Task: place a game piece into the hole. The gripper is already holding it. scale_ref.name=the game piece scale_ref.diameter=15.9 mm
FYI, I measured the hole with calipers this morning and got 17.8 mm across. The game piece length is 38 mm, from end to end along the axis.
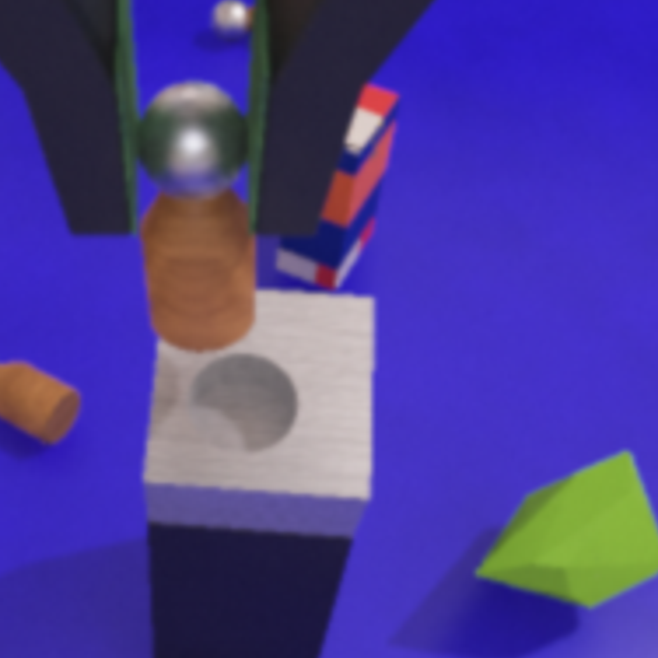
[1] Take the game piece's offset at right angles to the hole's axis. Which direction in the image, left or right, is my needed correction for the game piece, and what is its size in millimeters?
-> Right, 6.8 mm

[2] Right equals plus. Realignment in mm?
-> 6.8 mm

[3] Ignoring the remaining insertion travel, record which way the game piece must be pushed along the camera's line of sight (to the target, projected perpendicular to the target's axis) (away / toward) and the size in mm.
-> Toward, 7.6 mm

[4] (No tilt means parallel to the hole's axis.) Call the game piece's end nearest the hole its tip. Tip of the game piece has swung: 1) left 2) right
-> 2

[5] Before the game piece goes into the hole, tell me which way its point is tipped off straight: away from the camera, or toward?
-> Toward

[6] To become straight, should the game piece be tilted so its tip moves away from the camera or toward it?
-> It should be tilted so its tip moves away from the camera.
